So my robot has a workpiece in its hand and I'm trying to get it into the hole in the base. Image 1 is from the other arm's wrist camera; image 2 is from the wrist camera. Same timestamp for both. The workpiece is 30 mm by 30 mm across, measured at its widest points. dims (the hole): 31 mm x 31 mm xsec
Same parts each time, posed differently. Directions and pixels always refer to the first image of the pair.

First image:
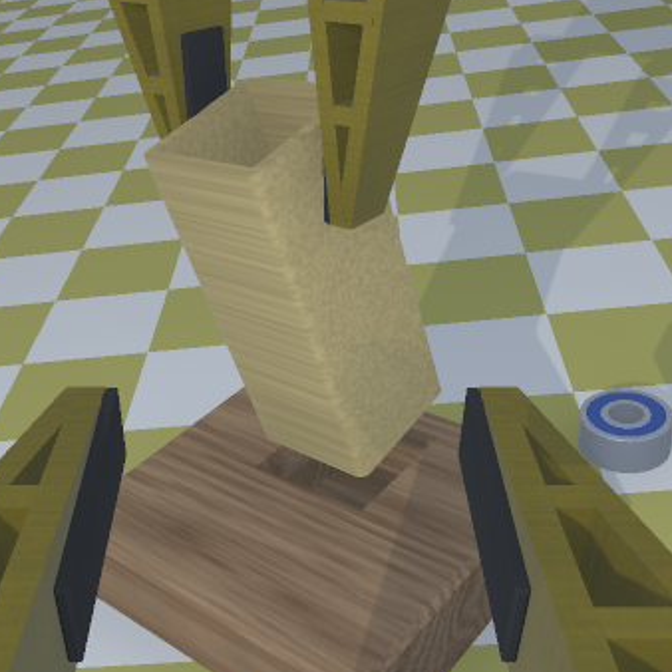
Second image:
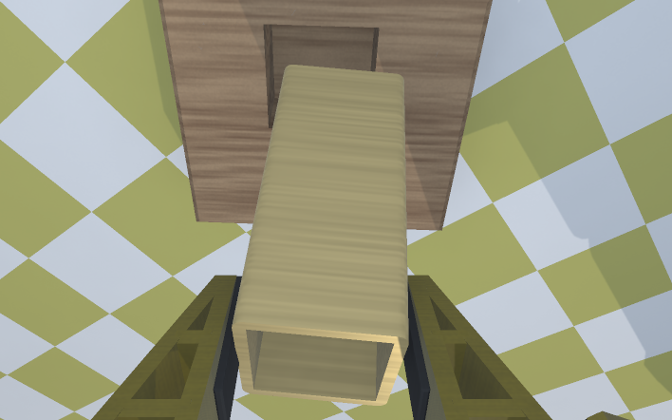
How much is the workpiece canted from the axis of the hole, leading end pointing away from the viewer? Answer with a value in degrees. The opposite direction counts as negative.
6

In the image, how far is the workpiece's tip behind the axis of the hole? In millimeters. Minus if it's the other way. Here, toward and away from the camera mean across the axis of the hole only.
-6.2

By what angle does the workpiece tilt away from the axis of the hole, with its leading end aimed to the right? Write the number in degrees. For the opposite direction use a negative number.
9

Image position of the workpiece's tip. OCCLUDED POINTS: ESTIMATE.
(352, 412)

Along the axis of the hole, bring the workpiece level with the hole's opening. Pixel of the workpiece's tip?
(360, 466)

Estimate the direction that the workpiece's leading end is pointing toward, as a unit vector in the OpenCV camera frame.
[0.29, 0.75, 0.60]

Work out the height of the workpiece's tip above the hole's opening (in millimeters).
15.7 mm

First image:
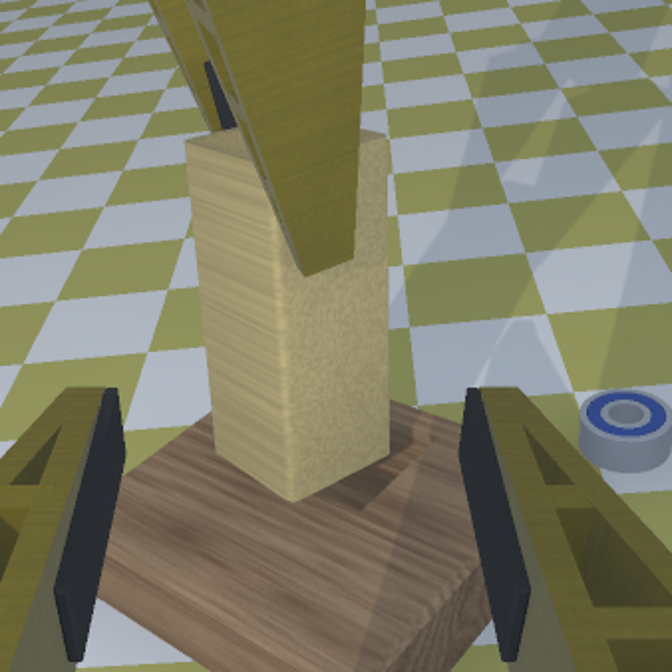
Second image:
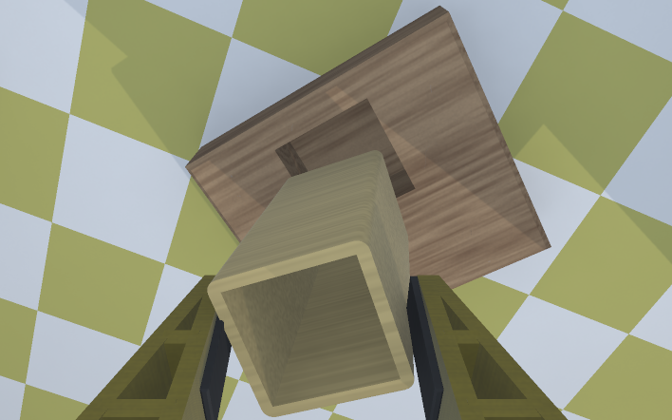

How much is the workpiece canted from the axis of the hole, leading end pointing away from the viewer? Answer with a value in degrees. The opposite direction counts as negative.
-5

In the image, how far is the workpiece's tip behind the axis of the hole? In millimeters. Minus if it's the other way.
-3.8

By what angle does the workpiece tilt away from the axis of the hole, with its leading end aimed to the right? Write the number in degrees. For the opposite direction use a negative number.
-5

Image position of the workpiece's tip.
(302, 450)

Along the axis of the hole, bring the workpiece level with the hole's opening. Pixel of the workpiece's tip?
(305, 468)

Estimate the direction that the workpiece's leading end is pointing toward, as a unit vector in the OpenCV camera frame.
[0.05, 0.90, 0.44]

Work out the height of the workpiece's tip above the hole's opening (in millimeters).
5.3 mm
